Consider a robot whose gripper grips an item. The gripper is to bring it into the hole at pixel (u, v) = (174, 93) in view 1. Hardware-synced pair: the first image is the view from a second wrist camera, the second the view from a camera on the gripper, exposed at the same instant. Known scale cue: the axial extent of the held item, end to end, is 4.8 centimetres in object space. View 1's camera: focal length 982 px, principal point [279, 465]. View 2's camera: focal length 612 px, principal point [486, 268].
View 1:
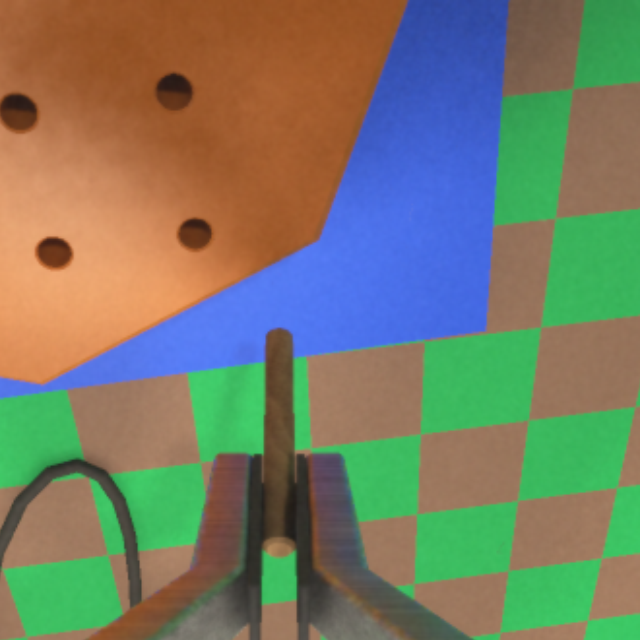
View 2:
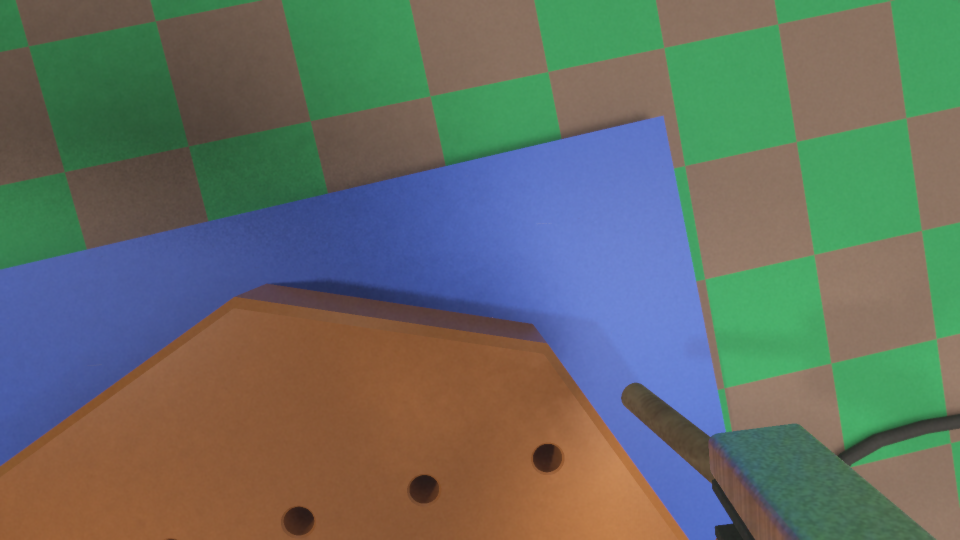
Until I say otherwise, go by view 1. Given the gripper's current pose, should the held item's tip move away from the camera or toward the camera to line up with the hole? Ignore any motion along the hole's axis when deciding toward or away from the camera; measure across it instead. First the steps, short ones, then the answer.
View 1: tip at [279, 336], hole at [174, 93]
View 2: tip at [632, 394], hole at [424, 490]
Let g be the gap along the axis, d the offset away from view 1's camera, and s the offset to the right in view 1
s ≈ 9.8 mm
In view 1 it looks 42.7 mm out along the axis: 0.34 g + 0.94 d - 0.08 s = 42.7
In view 2 it looks -18.1 mm out along the axis: 0.43 g - 0.33 d - 0.84 s = -18.1
Solving: g = 9.8 mm, d = 42.7 mm
Answer: Toward

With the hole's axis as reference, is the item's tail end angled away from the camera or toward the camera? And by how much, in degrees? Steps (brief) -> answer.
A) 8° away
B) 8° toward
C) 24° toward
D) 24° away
If it were straight, the item would be seen about 34° from end-on
It's seen about 42° from end-on
Its tail end leans 42 - 34 = 8° away from the camera, so its tip points toward the camera
Answer: A

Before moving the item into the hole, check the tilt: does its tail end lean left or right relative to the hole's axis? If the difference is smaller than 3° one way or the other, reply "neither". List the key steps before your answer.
Tip at [279, 336]
30 mm back along its center line: [279, 461]
If it were straight, that would be at [302, 438]
The difference has a component of 27.0 px left
At about 6.23 px/mm, that's 27.0 / 6.23 = 4.3 mm
Its tail end leans asin(4.3 / 30) = 8° that way, so its tip points right
Answer: Left

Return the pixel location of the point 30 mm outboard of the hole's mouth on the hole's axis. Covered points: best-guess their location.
[184, 171]

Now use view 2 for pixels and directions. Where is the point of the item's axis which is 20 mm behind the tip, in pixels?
[694, 446]

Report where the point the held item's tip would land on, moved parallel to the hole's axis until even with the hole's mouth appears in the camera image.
[616, 379]

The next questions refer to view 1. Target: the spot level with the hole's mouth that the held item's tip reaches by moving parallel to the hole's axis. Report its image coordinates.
[272, 306]
